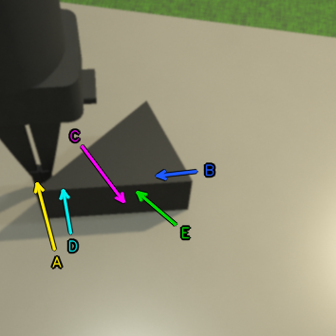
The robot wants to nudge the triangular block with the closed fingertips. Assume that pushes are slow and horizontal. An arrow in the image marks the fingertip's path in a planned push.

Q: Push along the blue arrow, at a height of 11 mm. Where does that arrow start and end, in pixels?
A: From (195, 171) to (157, 175)

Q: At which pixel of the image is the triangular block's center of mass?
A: (126, 171)

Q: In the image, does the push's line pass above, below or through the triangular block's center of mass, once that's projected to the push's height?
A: Through it

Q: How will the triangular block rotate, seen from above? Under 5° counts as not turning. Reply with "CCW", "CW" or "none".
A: none
